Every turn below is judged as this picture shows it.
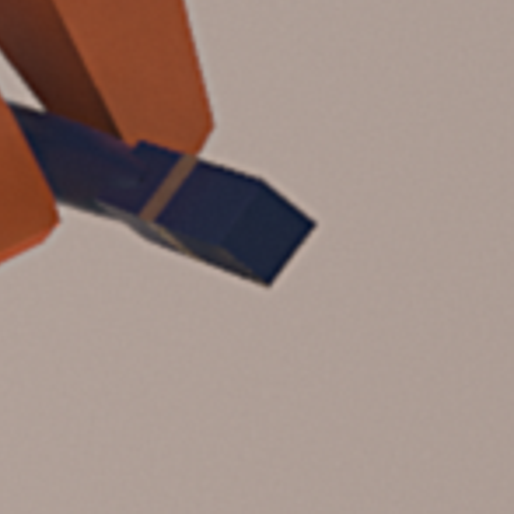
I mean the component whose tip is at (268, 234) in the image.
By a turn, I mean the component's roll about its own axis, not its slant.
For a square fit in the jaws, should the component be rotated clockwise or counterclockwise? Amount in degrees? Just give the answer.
Clockwise, 30°
